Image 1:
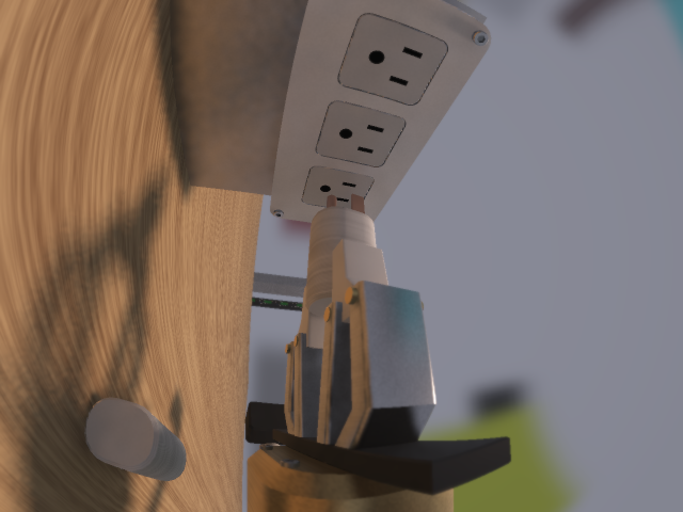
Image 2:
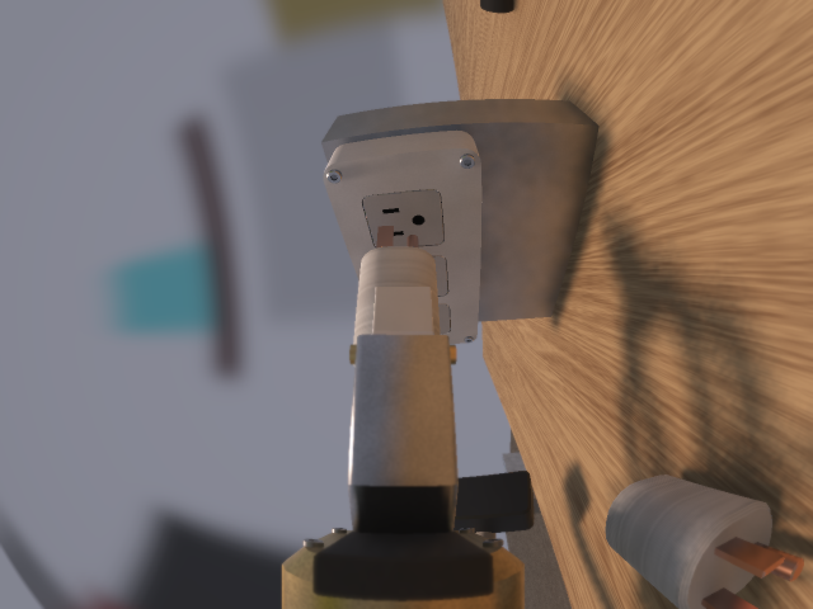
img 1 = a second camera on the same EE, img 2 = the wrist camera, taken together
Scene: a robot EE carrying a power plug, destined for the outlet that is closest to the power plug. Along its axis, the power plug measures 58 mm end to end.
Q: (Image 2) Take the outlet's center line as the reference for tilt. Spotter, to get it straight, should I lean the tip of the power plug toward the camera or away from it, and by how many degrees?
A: Away from the camera, 5°

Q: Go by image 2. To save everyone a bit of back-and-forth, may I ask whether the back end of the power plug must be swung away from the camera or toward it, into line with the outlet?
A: Toward

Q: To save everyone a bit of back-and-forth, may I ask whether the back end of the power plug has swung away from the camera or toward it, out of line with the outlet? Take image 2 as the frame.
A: Away

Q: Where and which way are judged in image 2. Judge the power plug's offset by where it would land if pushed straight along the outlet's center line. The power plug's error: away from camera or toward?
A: Away from the camera.

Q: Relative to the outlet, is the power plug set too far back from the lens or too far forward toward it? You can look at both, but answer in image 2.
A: Too far back from the lens, 2.7 mm.

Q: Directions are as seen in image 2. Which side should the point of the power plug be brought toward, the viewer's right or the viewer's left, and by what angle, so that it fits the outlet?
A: The viewer's right, 2°

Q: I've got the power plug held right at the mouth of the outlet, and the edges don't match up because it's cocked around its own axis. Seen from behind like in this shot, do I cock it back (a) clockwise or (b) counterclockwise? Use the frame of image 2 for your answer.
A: b

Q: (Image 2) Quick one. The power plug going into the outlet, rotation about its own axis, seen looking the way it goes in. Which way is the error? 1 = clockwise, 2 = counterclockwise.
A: 1

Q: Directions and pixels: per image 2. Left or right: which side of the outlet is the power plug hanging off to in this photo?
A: left

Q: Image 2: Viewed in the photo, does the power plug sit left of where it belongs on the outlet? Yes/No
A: Yes

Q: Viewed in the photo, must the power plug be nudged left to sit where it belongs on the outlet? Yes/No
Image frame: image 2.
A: No
